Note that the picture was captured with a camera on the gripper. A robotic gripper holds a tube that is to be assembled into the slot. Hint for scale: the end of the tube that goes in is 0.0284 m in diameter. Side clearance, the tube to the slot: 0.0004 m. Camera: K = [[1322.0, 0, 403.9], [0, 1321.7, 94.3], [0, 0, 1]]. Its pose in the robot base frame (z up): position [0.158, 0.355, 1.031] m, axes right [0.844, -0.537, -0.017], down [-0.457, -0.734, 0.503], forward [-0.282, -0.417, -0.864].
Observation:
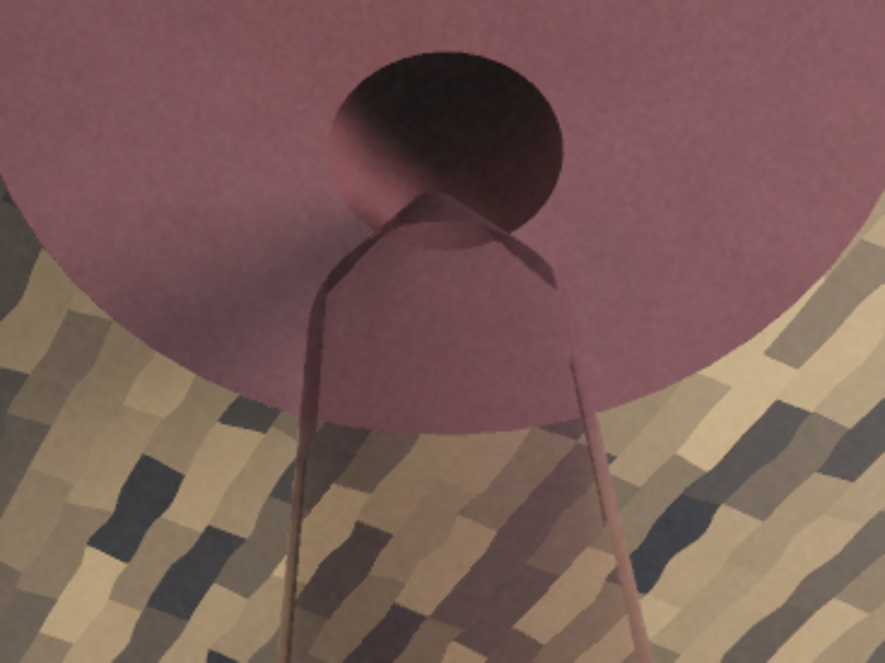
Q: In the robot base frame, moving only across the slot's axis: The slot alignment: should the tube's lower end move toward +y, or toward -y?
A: +y
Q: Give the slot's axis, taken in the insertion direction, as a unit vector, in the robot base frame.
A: [0.00, 0.00, -1.00]
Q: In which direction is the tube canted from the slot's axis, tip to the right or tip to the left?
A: left
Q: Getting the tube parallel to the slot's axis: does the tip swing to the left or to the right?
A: right
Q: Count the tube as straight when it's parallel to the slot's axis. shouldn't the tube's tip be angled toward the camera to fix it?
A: yes
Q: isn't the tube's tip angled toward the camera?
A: no
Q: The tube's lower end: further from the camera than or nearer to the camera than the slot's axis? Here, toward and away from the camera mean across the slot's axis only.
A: further
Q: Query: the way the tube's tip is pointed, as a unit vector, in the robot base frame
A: [-0.08, -0.07, -0.99]
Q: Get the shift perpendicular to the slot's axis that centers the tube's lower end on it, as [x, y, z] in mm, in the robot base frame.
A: [4.6, 4.6, 0.0]
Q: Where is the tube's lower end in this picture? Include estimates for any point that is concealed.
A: (433, 217)
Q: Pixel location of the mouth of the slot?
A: (445, 155)
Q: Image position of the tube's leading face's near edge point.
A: (432, 191)
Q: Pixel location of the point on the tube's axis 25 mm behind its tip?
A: (441, 334)
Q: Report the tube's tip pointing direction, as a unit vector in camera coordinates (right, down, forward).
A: [-0.01, -0.41, 0.91]
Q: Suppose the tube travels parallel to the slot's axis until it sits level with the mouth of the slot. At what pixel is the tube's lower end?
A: (433, 197)
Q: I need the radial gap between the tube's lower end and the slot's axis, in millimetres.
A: 6.5 mm
